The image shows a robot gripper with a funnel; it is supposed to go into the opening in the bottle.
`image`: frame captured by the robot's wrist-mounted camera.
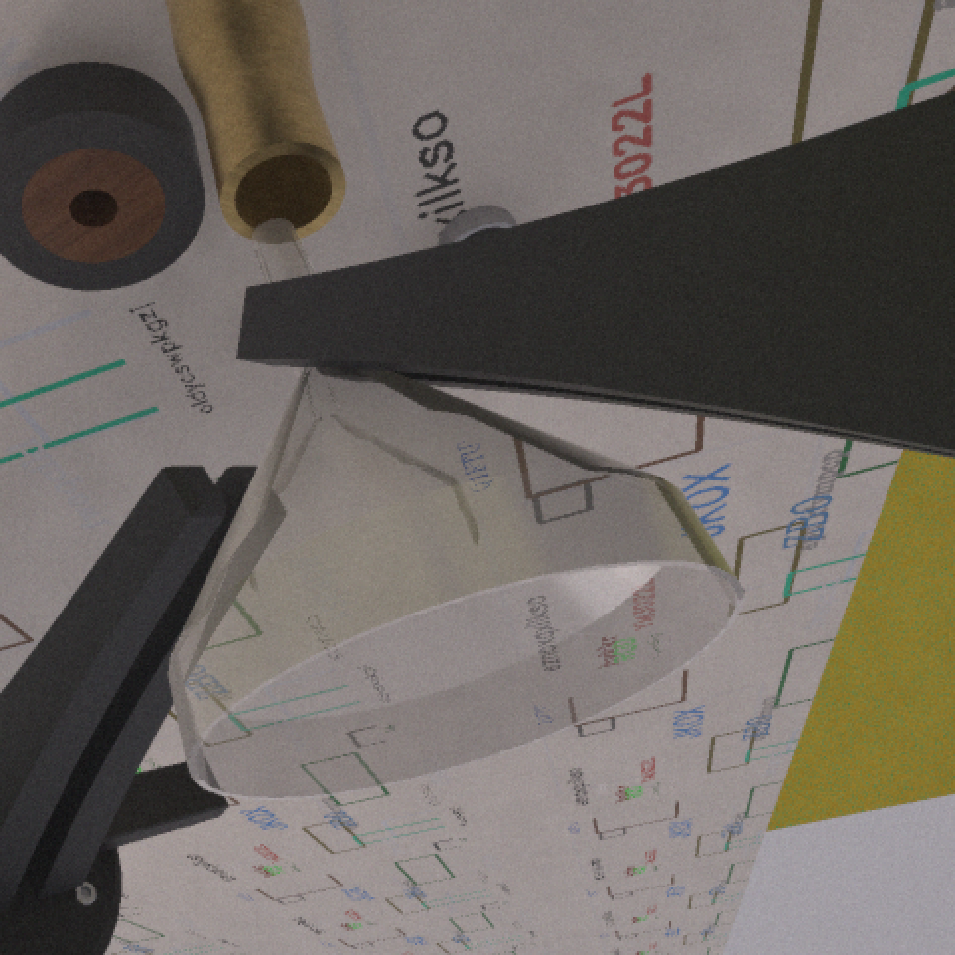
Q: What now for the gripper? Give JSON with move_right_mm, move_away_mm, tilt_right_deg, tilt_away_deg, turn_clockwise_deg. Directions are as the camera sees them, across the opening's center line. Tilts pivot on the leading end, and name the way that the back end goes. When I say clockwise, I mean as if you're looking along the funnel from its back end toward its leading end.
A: {"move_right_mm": 3.1, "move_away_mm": -6.8, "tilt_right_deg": -6, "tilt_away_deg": -5, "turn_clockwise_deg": 0}
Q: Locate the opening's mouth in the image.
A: (283, 195)
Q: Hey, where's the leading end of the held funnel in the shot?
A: (273, 235)
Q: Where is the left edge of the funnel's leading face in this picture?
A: (252, 243)
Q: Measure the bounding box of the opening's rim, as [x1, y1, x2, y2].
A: [235, 154, 331, 233]
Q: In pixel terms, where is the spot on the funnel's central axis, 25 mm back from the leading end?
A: (321, 354)
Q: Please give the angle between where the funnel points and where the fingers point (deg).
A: 50
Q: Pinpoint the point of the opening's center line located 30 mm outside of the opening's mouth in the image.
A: (322, 337)
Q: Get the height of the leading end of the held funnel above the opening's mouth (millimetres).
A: 1
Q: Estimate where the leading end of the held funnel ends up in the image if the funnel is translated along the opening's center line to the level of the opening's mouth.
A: (272, 233)
